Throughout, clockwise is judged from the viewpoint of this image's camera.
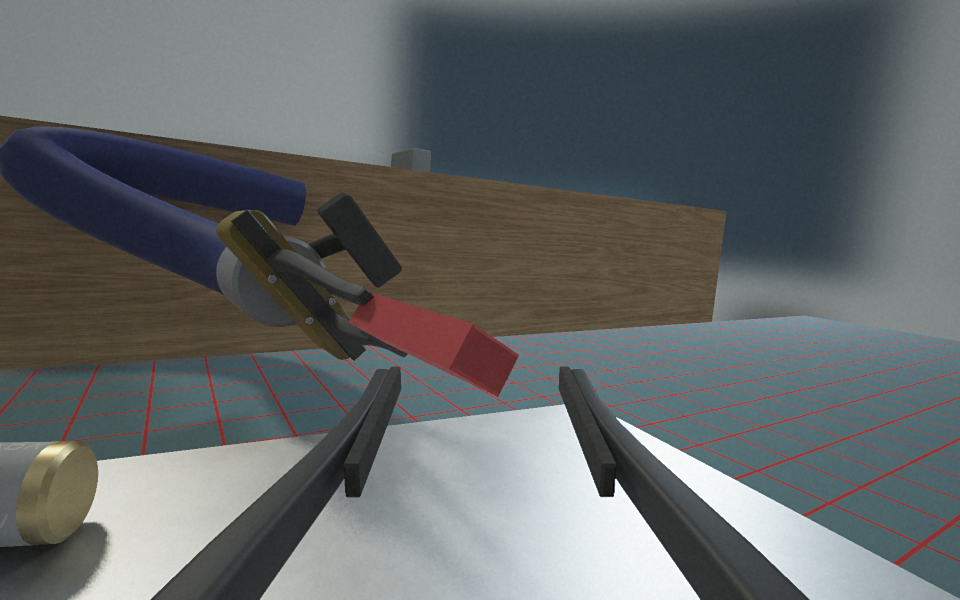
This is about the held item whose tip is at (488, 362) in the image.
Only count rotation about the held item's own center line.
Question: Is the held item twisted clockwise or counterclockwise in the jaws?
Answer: counterclockwise
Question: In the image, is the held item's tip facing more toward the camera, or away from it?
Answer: toward
